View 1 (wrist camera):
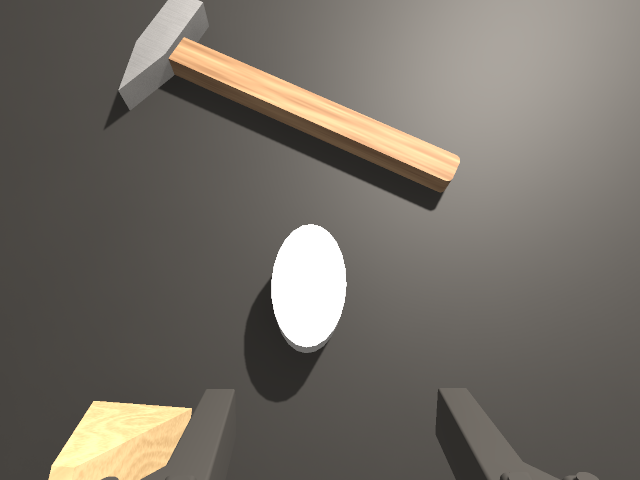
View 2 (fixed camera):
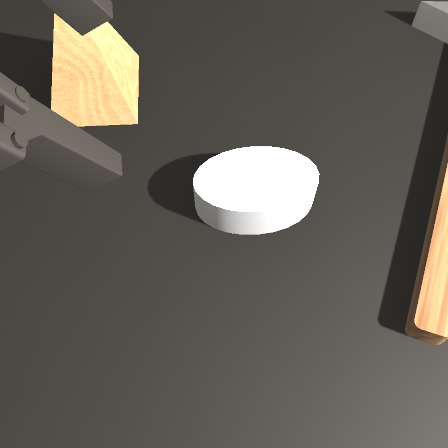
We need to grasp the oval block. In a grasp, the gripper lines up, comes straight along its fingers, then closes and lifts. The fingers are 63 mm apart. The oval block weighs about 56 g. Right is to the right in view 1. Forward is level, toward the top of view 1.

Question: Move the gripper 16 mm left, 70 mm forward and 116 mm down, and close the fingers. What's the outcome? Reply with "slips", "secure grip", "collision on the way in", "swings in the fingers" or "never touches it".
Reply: secure grip

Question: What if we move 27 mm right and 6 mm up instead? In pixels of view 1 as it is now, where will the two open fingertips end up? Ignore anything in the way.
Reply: (324, 413) and (531, 412)

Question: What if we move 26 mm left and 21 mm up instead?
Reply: (127, 413) and (360, 412)

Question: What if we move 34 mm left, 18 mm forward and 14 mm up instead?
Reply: (118, 350) and (332, 349)

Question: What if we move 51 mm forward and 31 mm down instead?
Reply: (253, 279) and (407, 280)

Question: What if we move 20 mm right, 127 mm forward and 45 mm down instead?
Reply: (305, 135) and (434, 136)

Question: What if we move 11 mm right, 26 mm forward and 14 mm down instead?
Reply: (274, 337) and (449, 336)

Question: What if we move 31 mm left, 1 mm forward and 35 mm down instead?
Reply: (166, 408) and (333, 408)
